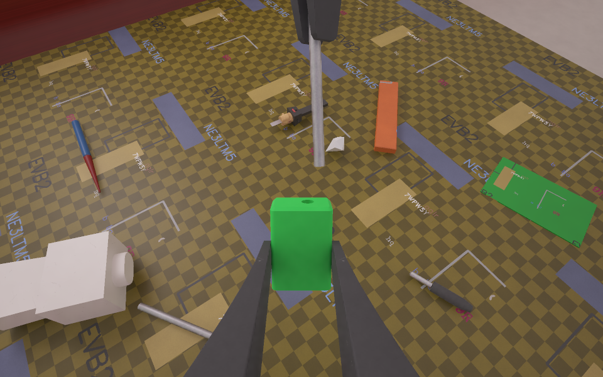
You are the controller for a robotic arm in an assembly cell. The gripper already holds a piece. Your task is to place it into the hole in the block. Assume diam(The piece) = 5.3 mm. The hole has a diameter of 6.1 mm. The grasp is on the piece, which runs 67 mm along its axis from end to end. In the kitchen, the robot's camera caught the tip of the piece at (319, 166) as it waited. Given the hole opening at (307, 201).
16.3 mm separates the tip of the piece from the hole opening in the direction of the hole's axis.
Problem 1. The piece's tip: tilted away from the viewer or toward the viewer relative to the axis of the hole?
toward
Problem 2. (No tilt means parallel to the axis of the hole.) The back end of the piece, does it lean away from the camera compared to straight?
Yes
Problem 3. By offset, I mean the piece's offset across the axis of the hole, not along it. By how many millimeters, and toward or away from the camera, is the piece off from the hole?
5.1 mm away from the camera.
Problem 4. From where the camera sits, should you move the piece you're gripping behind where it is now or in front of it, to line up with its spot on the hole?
In front
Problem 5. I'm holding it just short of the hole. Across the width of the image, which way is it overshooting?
To the right.
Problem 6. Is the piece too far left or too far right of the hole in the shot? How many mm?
Right, 5.4 mm
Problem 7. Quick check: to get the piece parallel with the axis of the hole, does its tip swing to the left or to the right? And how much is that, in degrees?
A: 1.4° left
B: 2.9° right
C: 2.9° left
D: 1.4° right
C
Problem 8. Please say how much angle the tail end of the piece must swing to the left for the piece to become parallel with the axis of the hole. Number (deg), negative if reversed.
-2.9
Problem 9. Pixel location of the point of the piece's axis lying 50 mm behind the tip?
(315, 55)
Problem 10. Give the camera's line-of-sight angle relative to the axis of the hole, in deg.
73.5°
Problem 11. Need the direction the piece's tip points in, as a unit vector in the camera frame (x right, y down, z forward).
[0.05, 0.98, 0.19]
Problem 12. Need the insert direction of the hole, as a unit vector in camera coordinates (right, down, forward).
[0.00, 0.97, 0.25]
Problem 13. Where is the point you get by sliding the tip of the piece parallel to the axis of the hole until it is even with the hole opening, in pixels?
(319, 198)
